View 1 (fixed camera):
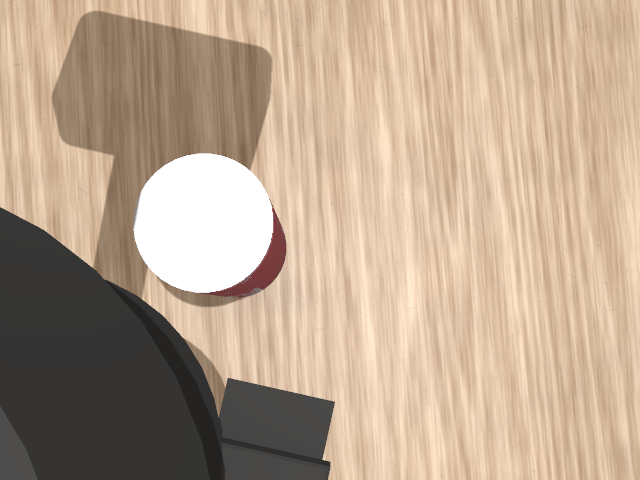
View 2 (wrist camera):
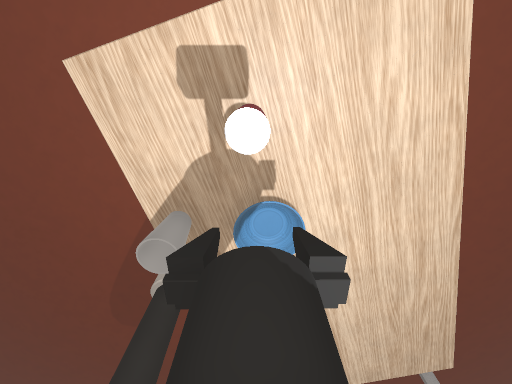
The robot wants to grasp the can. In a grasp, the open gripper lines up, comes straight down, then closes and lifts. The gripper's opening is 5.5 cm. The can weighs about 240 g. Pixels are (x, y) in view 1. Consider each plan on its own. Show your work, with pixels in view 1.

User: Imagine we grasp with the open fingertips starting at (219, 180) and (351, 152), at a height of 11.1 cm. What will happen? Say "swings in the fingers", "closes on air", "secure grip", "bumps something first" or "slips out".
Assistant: Way in: a finger hits the can at (214, 180).
Answer: bumps something first

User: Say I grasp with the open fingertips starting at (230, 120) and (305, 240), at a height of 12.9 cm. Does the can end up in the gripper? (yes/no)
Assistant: Way in: clear.
The fingers overlap it by 0.5 cm from their tips.
They meet a corner or a slope.
That's too steep for friction to hold.
Answer: no
